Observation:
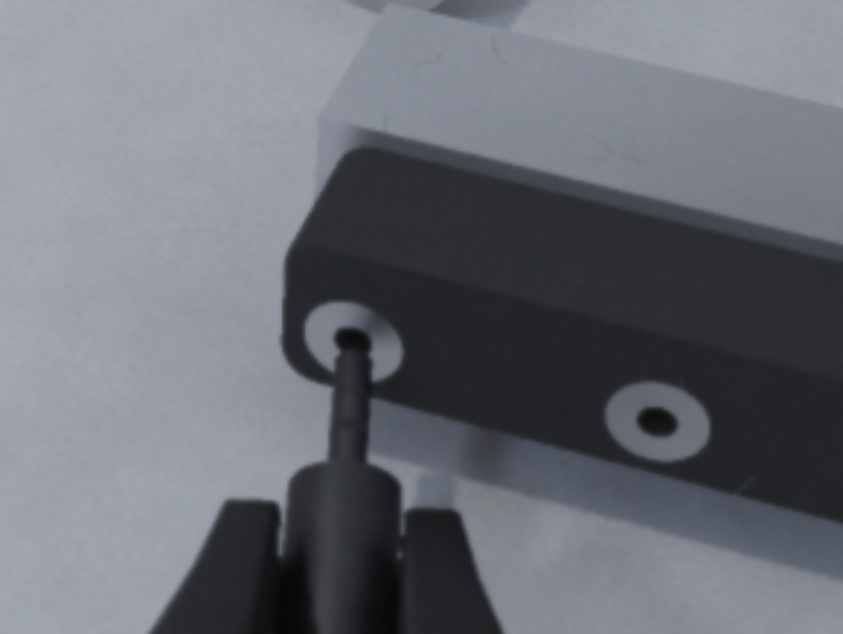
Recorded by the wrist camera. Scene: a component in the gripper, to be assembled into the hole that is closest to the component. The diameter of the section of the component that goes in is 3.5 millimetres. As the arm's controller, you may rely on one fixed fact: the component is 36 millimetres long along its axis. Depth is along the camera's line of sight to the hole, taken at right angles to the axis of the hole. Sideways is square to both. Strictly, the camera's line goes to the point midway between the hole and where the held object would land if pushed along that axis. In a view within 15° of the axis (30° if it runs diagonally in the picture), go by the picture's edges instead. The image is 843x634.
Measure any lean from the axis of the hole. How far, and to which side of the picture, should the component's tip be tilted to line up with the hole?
18° to the right
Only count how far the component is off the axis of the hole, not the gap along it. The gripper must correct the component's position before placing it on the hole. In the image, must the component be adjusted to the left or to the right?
To the left
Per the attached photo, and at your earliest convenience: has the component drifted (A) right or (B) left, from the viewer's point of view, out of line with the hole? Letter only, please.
A
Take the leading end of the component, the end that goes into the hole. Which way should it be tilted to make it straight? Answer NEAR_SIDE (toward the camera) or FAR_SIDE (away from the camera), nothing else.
FAR_SIDE
